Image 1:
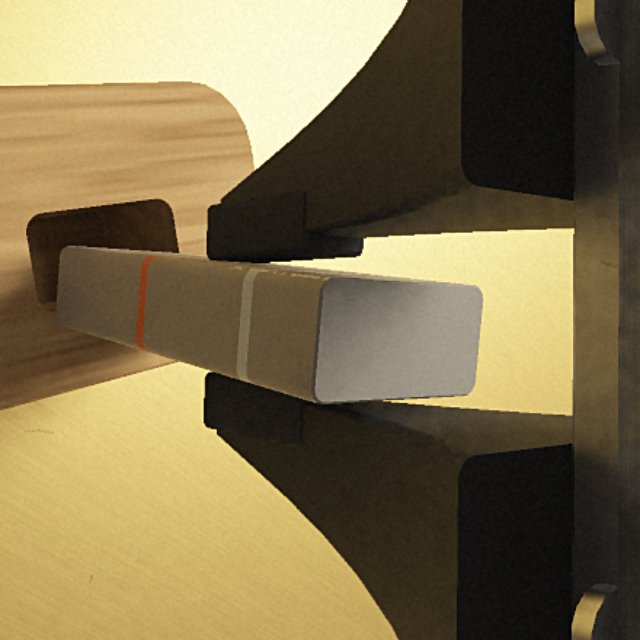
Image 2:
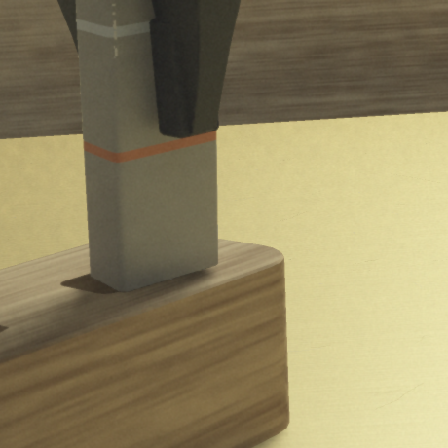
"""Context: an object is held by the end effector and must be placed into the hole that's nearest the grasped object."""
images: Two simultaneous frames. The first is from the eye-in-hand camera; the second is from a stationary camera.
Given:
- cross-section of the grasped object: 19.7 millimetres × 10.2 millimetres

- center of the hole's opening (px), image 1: (109, 252)
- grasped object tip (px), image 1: (127, 288)
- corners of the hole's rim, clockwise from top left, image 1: (23, 215), (170, 196), (184, 285), (40, 315)
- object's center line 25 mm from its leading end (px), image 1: (234, 308)
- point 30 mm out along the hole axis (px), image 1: (251, 235)
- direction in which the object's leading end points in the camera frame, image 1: [-0.59, -0.09, 0.80]
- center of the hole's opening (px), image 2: (128, 274)
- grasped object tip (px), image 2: (154, 269)
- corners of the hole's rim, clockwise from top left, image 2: (53, 284), (146, 255), (200, 264), (107, 295)
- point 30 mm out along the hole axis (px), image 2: (116, 92)
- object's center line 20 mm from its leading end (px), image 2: (151, 152)
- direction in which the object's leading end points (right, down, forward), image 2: [0.03, 0.92, 0.39]
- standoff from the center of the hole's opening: 1.2 mm
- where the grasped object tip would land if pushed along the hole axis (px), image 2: (155, 276)
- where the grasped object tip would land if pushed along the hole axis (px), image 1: (123, 288)
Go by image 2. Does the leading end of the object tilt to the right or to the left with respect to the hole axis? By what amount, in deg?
1° left
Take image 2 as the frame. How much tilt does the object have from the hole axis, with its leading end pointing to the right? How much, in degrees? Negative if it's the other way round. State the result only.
-1
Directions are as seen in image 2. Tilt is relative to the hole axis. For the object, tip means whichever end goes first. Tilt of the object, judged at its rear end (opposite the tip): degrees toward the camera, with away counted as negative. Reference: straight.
7°
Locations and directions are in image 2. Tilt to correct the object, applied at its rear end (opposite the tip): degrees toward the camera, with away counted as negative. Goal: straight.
-7°
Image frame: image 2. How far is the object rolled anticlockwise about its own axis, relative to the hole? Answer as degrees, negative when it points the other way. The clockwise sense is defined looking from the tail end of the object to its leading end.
-12
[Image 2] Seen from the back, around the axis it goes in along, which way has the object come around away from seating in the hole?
Clockwise
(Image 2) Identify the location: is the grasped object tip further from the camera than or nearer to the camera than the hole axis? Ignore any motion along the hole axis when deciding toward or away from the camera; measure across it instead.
nearer
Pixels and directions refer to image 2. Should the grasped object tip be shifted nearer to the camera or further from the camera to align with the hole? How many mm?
2.7 mm further
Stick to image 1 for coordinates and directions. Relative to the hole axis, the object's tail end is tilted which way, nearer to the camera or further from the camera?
nearer
